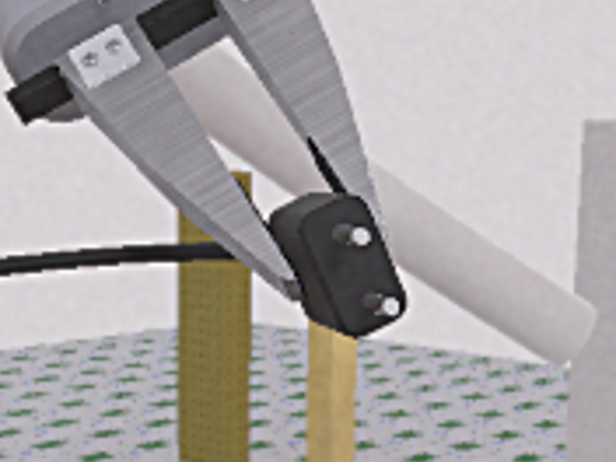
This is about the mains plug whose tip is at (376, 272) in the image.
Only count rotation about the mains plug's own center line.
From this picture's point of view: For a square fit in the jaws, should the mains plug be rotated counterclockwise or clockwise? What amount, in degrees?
5 degrees counterclockwise
